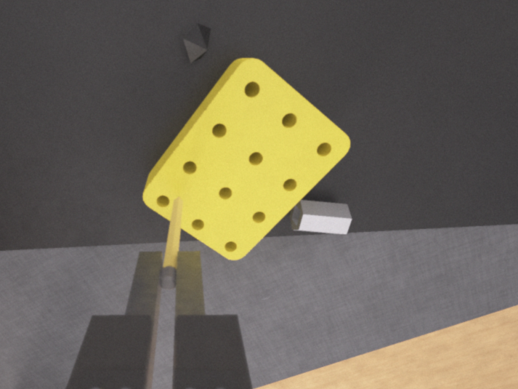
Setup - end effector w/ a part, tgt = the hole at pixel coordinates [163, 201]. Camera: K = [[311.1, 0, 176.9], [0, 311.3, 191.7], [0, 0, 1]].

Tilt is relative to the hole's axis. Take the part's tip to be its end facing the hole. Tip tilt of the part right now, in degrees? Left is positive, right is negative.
-2°
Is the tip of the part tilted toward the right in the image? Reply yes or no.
yes
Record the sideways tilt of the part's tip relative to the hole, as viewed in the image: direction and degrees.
Right, 2°
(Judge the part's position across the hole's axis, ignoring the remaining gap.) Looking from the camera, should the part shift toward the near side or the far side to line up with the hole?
Far side
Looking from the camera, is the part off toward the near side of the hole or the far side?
Near side
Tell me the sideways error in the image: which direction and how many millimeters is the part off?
Right, 11.0 mm
